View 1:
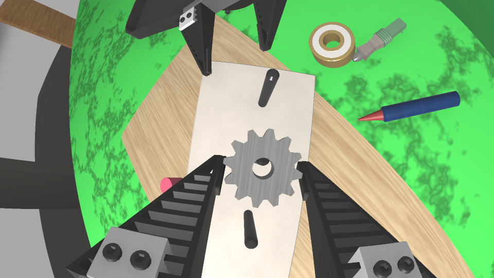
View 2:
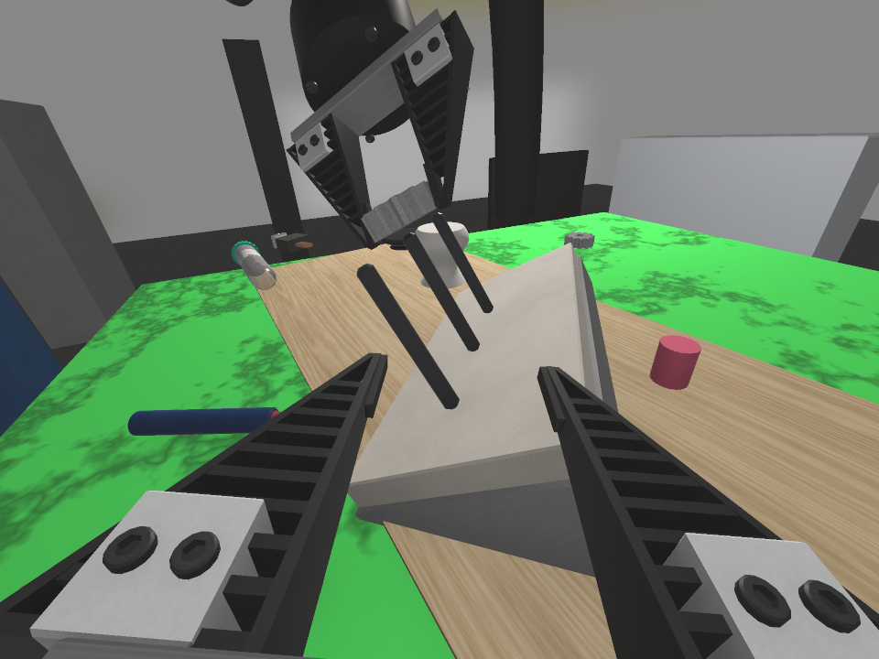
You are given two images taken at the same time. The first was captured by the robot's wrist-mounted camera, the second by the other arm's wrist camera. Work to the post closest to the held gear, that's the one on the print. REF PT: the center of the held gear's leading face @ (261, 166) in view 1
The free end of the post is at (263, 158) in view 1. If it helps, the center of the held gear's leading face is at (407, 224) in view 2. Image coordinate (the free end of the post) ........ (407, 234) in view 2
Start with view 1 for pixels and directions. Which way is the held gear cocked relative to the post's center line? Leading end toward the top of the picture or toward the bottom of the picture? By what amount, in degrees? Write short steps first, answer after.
Leading end at (261, 166)
10 mm back along its center line: (263, 168)
If it were straight, that would be at (263, 167)
The difference has a component of 1.0 px toward the bottom of the picture
At about 2.56 px/mm, that's 1.0 / 2.56 = 0.4 mm
Its rear end leans asin(0.4 / 10) = 2° that way, so its leading end points toward the top of the picture
=> up, 2°

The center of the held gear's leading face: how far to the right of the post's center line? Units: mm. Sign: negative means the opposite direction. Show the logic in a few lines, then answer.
Leading end at (261, 166), post at (263, 158)
Gap along the axis ≈ 3.2 mm
Pushed straight on, it lands at (261, 166)
Its miss has a component of 2.3 px to the left
Scale that way ≈ 2.23 px/mm
Offset = 2.3 / 2.23 = 1.0 mm
=> -1.0

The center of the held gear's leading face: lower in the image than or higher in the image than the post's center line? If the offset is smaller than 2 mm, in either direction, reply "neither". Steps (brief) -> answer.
Leading end at (261, 166), post at (263, 158)
Gap along the axis ≈ 3.2 mm
Pushed straight on, it lands at (261, 166)
Its miss has a component of 7.7 px toward the bottom of the picture
Scale that way ≈ 2.23 px/mm
Offset = 7.7 / 2.23 = 3.5 mm
=> lower

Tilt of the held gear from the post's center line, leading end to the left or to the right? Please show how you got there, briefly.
Leading end at (261, 166)
10 mm back along its center line: (263, 168)
If it were straight, that would be at (263, 167)
The difference has a component of 0.7 px to the left
At about 2.56 px/mm, that's 0.7 / 2.56 = 0.3 mm
Its rear end leans asin(0.3 / 10) = 2° that way, so its leading end points to the right
=> right
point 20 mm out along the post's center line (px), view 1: (268, 158)
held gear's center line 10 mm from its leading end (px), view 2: (395, 202)
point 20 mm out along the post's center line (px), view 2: (380, 189)
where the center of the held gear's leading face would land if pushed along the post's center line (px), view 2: (411, 231)
